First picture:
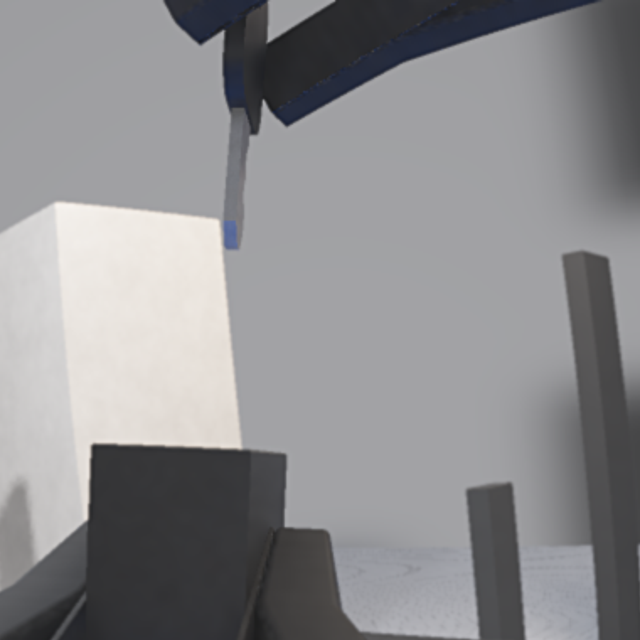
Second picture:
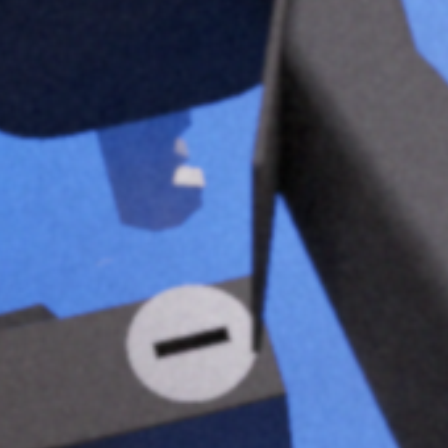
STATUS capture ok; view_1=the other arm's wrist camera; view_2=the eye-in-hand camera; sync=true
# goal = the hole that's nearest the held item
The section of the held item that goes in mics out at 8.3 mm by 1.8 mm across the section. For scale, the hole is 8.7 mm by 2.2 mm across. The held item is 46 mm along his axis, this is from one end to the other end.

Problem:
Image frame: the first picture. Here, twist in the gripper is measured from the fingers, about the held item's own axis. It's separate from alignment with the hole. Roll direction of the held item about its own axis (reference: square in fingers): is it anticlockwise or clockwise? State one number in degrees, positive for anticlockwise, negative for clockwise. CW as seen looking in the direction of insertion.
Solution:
18
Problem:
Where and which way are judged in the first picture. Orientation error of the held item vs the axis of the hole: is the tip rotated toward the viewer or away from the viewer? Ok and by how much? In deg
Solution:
0°
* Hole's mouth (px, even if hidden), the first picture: (220, 449)
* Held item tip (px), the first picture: (231, 248)
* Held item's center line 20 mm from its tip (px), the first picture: (241, 117)
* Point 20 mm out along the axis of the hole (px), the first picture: (227, 307)
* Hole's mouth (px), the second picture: (191, 342)
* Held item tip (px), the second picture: (165, 221)
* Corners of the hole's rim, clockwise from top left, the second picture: (151, 342), (227, 324), (232, 342), (155, 360)
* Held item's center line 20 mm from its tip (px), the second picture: (140, 106)
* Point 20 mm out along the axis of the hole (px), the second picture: (173, 261)
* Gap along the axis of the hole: 29 mm
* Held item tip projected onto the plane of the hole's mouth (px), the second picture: (193, 343)
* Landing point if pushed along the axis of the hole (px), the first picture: (220, 450)
